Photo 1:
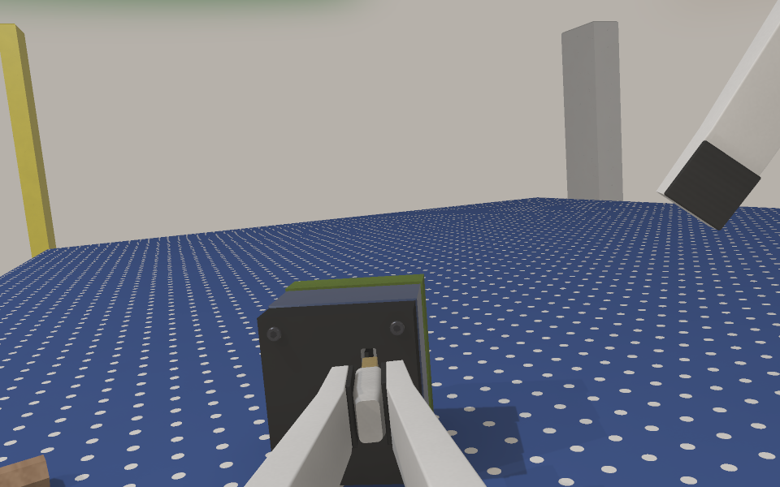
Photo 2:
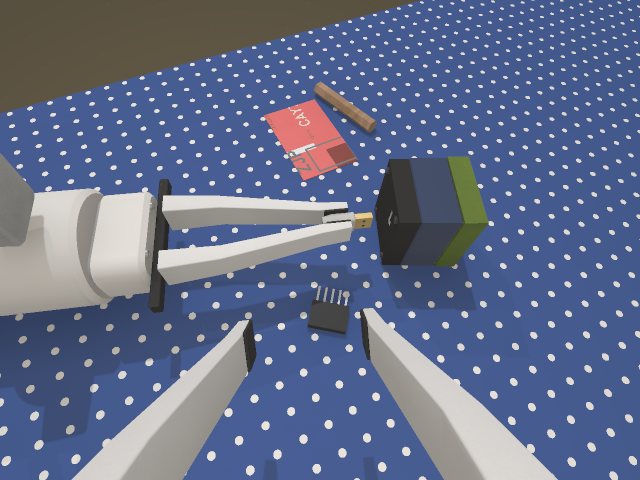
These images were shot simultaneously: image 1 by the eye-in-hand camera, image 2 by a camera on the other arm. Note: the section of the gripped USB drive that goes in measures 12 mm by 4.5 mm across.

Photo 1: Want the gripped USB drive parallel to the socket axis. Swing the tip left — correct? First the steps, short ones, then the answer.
Tip at (371, 375)
30 mm back along its center line: (369, 416)
If it were straight, that would be at (357, 416)
The difference has a component of 11.5 px right
At about 3.91 px/mm, that's 11.5 / 3.91 = 2.9 mm
Its back end leans asin(2.9 / 30) = 6° that way, so its tip points left
So: no
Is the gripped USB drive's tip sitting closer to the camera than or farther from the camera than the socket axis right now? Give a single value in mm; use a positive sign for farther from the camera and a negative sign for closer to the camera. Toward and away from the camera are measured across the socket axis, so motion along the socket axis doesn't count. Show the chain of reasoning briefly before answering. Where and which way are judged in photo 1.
Photo 1: tip at (371, 375), socket at (369, 367)
Photo 2: tip at (371, 219), socket at (390, 218)
Let g be the gap along the axis, d the offset away from photo 1's camera, and s the offset to the right in photo 1
s ≈ 1.6 mm
In photo 1 it looks 2.2 mm out along the axis: 0.35 g + 0.94 d - 0.01 s = 2.2
In photo 2 it looks 12.7 mm out along the axis: 0.97 g + 0.24 d - 0.04 s = 12.7
Solving: g = 13.9 mm, d = -2.8 mm
So: -2.8
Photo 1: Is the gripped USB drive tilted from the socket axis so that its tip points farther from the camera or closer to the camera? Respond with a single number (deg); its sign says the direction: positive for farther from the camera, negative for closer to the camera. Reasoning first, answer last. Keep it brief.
Tip at (371, 375)
30 mm back along its center line: (369, 416)
If it were straight, that would be at (357, 416)
The difference has a component of 4.7 px closer to the camera
At about 3.67 px/mm, that's 4.7 / 3.67 = 1.3 mm
Its back end leans asin(1.3 / 30) = 2° that way, so its tip points farther from the camera
So: 2
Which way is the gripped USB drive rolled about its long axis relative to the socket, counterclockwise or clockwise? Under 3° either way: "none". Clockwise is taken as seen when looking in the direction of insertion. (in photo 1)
none
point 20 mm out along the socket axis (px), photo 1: (361, 389)
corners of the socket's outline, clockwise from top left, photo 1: (360, 348), (375, 348), (378, 385), (363, 385)
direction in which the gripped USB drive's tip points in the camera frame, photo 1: [-0.01, -0.13, 0.99]
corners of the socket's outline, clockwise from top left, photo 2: (392, 209), (393, 216), (389, 226), (388, 219)
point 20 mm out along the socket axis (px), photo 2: (361, 218)
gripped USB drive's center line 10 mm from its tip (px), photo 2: (356, 221)
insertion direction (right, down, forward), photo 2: [1.00, -0.01, 0.06]
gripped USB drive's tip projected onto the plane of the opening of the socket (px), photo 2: (391, 219)
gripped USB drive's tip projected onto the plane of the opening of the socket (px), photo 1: (377, 361)
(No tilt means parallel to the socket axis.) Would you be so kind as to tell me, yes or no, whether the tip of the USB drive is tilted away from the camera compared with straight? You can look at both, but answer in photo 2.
Yes
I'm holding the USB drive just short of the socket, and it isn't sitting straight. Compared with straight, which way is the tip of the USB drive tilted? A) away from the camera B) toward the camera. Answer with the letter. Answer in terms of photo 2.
A
